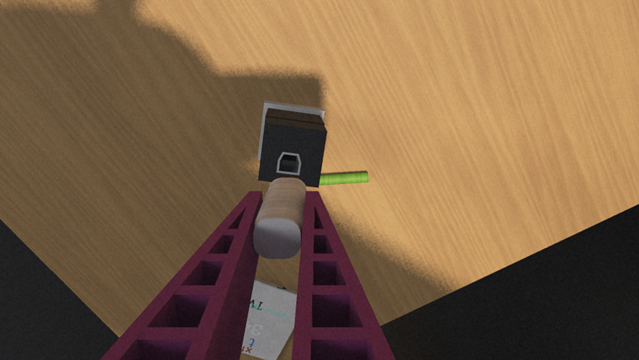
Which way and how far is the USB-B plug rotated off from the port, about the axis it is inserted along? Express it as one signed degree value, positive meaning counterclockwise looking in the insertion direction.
+8°
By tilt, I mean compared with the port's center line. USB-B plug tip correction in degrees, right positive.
-4
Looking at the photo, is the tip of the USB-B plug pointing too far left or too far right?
It's pointing too far right.
